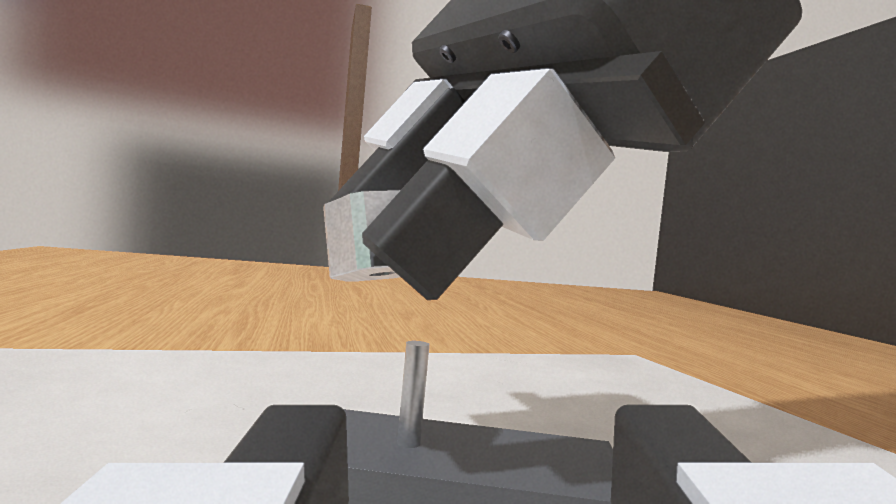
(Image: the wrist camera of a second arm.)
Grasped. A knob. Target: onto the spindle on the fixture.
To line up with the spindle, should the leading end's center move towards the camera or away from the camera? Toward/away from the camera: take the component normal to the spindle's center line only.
Away
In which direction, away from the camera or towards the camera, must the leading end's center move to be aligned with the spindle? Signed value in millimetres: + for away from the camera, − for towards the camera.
11.3
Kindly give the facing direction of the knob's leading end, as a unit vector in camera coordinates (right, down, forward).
[0.12, 0.98, -0.13]
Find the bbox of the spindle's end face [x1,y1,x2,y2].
[406, 340, 429, 346]
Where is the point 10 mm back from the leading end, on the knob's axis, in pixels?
(378, 232)
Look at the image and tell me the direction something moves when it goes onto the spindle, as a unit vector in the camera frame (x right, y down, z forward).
[-0.09, 0.99, 0.06]
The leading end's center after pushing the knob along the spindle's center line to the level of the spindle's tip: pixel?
(375, 350)
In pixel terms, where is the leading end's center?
(382, 273)
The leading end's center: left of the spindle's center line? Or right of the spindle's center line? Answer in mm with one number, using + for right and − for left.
-10.3
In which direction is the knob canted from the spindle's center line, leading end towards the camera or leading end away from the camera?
Towards
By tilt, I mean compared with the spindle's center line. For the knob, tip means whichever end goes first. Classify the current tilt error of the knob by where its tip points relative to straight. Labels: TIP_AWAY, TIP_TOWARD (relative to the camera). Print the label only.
TIP_TOWARD
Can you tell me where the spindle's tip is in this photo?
(417, 343)
